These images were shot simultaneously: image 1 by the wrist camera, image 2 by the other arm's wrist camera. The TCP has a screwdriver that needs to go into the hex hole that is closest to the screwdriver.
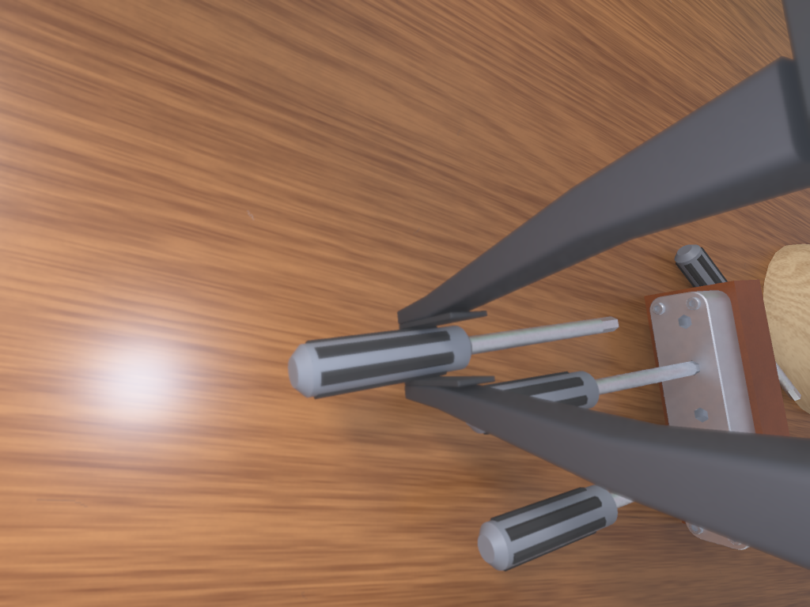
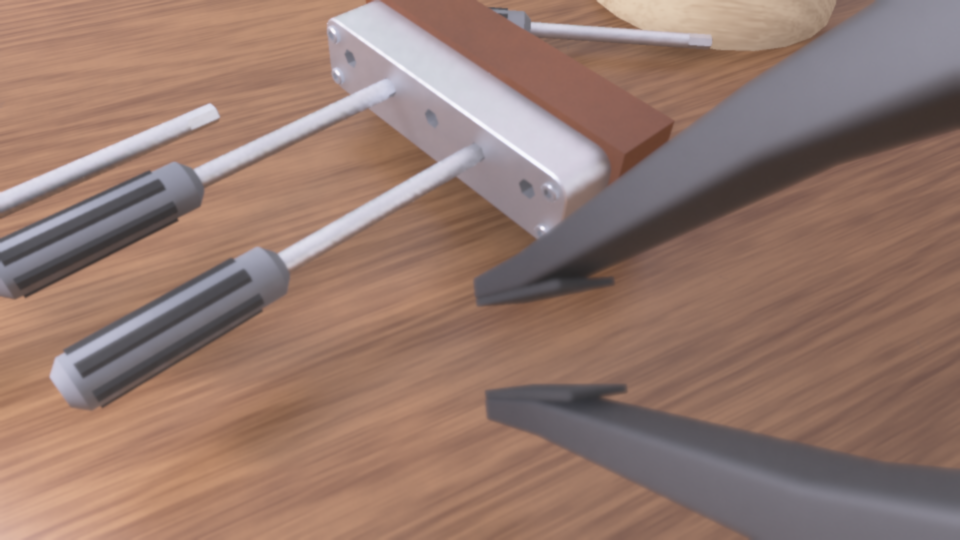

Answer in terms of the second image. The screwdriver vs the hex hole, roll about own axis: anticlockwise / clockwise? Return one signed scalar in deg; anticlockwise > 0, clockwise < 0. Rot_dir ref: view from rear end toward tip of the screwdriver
0
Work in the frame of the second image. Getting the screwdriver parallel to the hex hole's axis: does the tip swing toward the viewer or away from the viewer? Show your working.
If it were straight, the screwdriver would be seen about 73° from end-on
It's seen about 70° from end-on
Its rear end leans 73 - 70 = 3° toward the viewer, so its tip points away from the viewer
Answer: toward
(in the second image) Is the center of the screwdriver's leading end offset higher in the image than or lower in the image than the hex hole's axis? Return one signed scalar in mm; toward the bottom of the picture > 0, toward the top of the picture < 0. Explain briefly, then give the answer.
Tip at (215, 112), hex hole at (350, 58)
Gap along the axis ≈ 49.8 mm
Pushed straight in, it lands at (345, 55)
Its miss has a component of 5.0 px toward the top of the picture
Scale that way ≈ 3.07 px/mm
Offset = 5.0 / 3.07 = 1.6 mm
Answer: -1.6
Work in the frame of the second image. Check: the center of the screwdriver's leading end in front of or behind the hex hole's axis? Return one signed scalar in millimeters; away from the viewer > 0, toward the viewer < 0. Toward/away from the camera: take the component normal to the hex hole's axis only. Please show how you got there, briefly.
The second image: tip at (215, 112), hex hole at (350, 58)
The first image: tip at (613, 323), hex hole at (684, 321)
Let g be the gap along the axis, d the offset away from the second image's camera, and s the offset downward in the second image
s ≈ -1.6 mm
In the second image it looks 45.0 mm out along the axis: 0.89 g + 0.47 d = 45.0
In the first image it looks -2.6 mm across the axis (down is positive): -0.79 d + 0.62 s = -2.6
Solving: g = 49.5 mm, d = 2.0 mm
Answer: 2.0
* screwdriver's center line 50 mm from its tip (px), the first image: (524, 337)
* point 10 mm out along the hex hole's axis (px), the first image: (671, 323)
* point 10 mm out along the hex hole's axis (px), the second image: (326, 69)
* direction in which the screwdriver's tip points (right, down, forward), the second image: [0.70, -0.49, 0.52]
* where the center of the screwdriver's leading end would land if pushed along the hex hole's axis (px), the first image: (683, 316)
